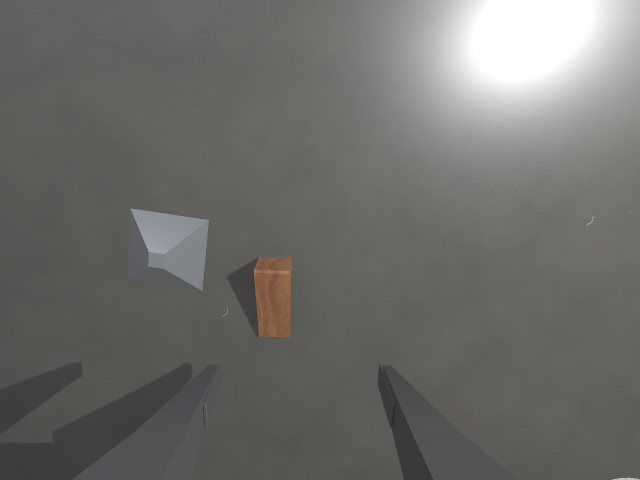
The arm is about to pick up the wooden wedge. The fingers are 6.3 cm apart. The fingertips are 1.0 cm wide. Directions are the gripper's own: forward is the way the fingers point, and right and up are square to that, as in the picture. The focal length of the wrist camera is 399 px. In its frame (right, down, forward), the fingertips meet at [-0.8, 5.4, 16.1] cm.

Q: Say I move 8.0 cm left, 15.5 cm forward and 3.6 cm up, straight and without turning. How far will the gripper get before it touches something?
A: About 15.4 cm

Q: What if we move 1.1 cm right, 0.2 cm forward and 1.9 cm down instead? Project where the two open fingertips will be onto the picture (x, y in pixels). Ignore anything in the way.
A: [250, 410] and [399, 410]

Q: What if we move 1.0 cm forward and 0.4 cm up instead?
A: [226, 352] and [374, 353]

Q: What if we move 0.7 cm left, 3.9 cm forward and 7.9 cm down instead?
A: [228, 459] and [343, 459]

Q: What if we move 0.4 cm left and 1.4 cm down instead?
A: [213, 403] and [366, 403]

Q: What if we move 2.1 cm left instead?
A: [168, 373] and [326, 373]

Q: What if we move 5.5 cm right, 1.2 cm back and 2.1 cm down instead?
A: [360, 438] and [518, 437]

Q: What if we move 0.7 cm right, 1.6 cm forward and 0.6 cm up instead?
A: [244, 341] and [387, 342]
